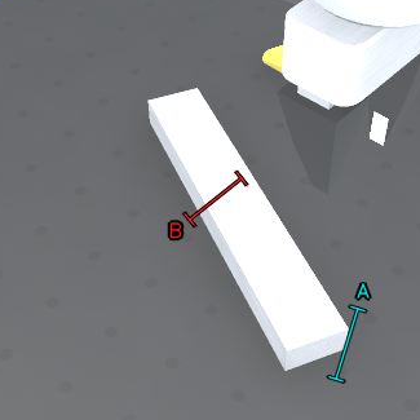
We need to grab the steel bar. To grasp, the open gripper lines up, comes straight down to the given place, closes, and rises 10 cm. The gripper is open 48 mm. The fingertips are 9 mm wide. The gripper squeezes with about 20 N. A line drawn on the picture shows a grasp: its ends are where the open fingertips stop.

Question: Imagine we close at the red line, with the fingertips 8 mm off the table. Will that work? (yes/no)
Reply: no
